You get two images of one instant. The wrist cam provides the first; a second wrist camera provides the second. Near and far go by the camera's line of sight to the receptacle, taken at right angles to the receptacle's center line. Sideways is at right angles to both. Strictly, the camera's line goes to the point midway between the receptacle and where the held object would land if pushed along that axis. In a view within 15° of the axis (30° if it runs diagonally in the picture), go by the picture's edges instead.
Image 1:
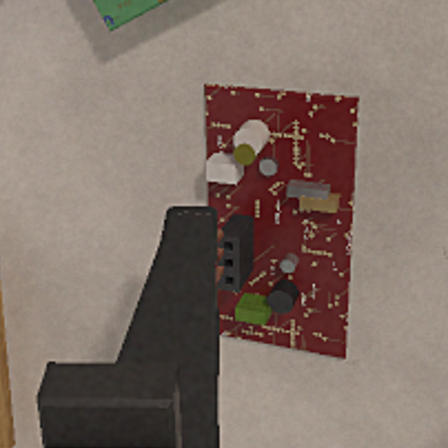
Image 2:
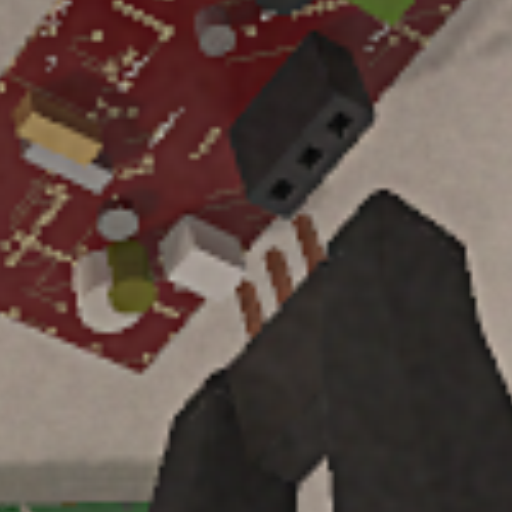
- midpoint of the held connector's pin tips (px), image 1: (220, 250)
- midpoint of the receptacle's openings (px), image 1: (228, 264)
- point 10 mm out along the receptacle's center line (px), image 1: (214, 283)
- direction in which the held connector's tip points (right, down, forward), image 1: [0.38, -0.42, 0.82]
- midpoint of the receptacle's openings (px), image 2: (311, 158)
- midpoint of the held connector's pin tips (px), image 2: (272, 253)
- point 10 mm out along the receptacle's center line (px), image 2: (331, 215)
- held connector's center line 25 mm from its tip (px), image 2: (322, 413)
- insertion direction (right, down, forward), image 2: [-0.18, -0.59, 0.79]
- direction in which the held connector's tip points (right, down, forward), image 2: [-0.19, -0.58, 0.79]
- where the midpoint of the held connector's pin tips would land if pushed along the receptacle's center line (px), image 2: (259, 208)
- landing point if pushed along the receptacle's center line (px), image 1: (231, 236)
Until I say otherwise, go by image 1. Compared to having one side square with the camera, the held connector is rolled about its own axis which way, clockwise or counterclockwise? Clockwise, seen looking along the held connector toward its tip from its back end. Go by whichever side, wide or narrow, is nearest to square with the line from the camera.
counterclockwise
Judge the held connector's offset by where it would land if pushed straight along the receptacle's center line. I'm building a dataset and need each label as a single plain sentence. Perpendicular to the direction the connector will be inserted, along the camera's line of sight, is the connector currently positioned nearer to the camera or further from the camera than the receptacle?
It is positioned nearer to the camera.
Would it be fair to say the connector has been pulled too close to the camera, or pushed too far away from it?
pulled
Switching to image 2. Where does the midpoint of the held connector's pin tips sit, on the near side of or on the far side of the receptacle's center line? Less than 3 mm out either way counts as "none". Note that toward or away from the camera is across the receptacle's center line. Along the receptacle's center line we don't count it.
far side
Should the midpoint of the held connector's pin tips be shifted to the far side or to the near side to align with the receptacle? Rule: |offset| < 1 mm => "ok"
near side
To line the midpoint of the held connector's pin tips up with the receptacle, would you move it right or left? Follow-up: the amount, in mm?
right, 7.1 mm
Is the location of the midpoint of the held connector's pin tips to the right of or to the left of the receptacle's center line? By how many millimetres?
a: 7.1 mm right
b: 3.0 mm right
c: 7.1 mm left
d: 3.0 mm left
c
